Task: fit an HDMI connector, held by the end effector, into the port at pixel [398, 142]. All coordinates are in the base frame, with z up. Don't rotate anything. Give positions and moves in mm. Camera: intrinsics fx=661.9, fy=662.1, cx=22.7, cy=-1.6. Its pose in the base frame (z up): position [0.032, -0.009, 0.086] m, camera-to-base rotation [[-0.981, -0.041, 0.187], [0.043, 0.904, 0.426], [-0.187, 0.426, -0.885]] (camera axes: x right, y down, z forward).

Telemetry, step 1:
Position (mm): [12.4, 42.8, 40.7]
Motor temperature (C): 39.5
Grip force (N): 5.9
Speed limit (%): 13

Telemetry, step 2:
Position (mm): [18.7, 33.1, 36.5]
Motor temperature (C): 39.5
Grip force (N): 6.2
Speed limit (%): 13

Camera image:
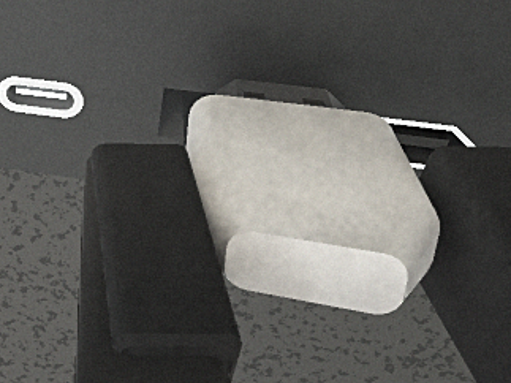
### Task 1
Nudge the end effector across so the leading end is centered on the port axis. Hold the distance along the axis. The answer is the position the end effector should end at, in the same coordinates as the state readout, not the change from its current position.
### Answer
[4.6, 38.3, 36.5]
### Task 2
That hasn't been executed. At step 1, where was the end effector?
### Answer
[12.4, 42.8, 40.7]
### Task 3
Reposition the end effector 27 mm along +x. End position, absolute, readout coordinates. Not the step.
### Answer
[45.7, 33.1, 36.5]
